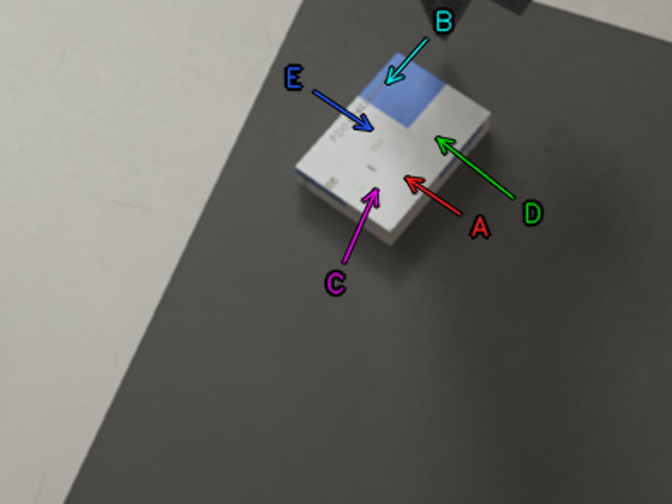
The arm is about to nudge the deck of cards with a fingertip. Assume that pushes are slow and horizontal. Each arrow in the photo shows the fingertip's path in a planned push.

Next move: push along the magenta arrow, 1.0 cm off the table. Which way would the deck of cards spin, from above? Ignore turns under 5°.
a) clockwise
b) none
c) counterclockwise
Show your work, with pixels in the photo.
The push goes from (344, 262) to (375, 190).
In the photo, it goes mostly up.
The center of mass is at (394, 147).
The push's line passes through the center of mass.
Pushing up, through the center of mass, slides it with almost no turn.
Answer: b
